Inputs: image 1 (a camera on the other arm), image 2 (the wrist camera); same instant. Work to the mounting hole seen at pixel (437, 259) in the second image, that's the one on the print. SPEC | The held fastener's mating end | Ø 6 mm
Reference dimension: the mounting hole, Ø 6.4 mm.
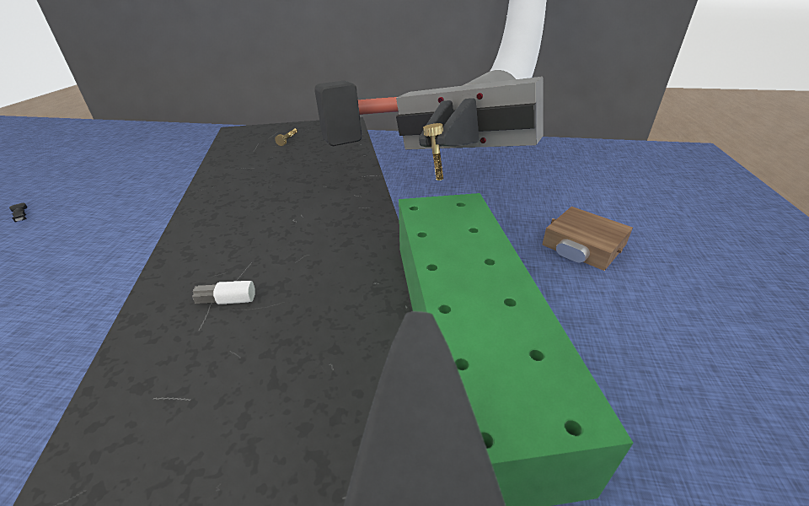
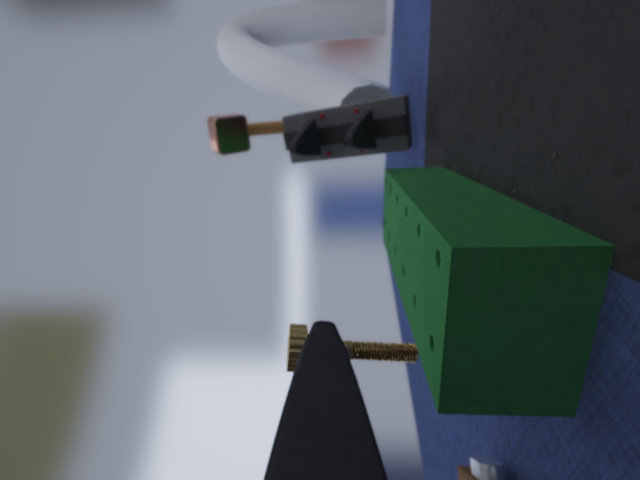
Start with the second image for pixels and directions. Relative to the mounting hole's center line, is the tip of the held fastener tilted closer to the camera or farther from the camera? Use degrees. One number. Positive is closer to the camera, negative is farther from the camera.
-11
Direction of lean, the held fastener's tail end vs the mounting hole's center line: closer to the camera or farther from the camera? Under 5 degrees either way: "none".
Closer
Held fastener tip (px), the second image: [415, 353]
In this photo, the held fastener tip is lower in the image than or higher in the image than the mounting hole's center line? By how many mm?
31 mm lower
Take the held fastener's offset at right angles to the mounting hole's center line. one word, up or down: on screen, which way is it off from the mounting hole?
down
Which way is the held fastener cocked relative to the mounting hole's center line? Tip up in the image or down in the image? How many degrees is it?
3 degrees down
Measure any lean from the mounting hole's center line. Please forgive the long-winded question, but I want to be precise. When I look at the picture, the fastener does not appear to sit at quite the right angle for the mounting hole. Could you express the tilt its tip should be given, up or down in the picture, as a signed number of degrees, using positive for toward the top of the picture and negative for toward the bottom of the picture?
+3°
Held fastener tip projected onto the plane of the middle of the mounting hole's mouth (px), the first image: [439, 191]
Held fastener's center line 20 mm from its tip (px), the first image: [436, 153]
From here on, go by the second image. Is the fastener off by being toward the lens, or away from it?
Toward the lens, 8 mm.
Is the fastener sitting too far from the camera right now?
No
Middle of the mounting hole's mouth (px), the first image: [414, 208]
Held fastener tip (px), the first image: [439, 179]
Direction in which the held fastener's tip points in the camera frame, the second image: [0.99, 0.08, 0.11]
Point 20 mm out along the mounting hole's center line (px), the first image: [414, 183]
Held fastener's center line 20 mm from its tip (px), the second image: [354, 350]
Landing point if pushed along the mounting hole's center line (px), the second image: [449, 353]
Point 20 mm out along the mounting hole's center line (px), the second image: [381, 259]
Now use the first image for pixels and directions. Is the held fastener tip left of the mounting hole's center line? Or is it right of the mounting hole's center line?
Right
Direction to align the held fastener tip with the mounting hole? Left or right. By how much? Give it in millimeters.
19 mm left
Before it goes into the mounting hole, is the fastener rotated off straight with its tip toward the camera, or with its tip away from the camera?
It's rotated with its tip toward the camera.
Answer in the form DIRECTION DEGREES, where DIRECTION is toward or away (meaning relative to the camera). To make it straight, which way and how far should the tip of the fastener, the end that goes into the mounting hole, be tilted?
away 7
